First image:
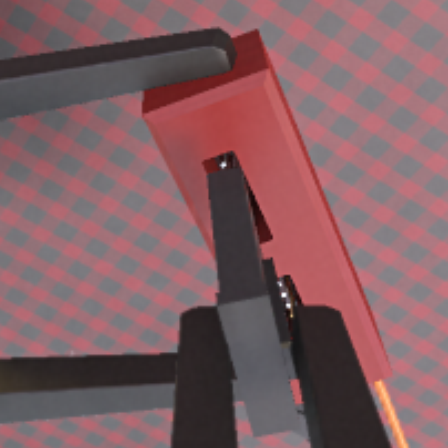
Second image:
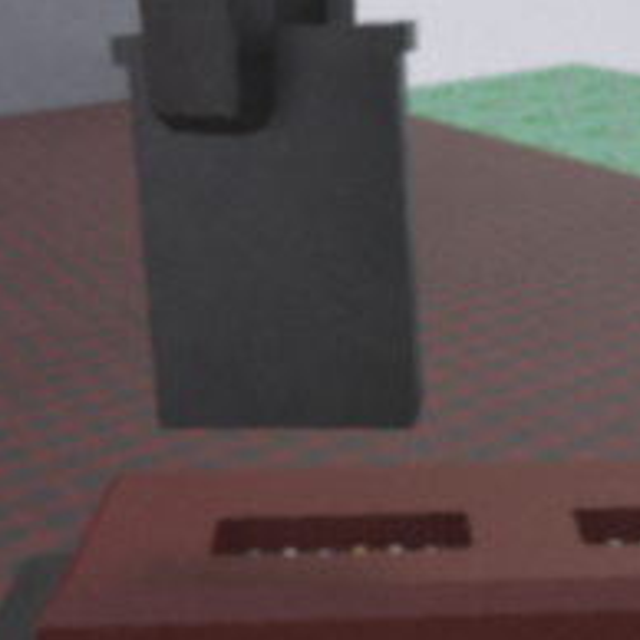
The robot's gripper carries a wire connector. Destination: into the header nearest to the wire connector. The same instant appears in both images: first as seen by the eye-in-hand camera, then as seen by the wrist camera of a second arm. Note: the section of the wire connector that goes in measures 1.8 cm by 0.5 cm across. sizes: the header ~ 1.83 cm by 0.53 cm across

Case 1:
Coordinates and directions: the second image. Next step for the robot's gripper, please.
Swing the wire connector's back end 2° right, pivoting on its tip. Roll it 9° counterclockwise, as seen from its back end. Move the wire connector 3 mm right. Then push it straight in.
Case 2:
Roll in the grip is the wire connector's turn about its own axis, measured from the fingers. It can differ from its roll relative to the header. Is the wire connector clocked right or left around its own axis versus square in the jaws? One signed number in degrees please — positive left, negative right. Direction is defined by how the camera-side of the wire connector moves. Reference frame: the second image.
-13
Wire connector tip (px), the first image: [236, 221]
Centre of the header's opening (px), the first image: [238, 201]
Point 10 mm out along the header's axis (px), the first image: [244, 244]
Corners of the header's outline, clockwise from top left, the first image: [200, 161], [233, 149], [274, 239], [243, 249]
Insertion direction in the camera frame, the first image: [0.00, -0.41, 0.91]
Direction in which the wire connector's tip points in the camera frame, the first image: [-0.02, -0.37, 0.93]
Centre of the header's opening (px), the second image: [342, 532]
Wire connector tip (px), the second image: [293, 416]
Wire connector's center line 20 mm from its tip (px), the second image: [273, 132]
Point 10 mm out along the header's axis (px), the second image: [339, 399]
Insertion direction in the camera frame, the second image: [0.01, 0.99, 0.17]
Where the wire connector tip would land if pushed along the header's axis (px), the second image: [296, 533]
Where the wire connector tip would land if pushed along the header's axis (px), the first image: [232, 185]
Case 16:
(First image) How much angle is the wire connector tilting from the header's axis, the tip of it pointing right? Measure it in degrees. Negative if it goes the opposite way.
-1
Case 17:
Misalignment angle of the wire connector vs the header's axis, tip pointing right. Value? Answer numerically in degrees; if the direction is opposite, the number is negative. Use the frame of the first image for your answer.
-1
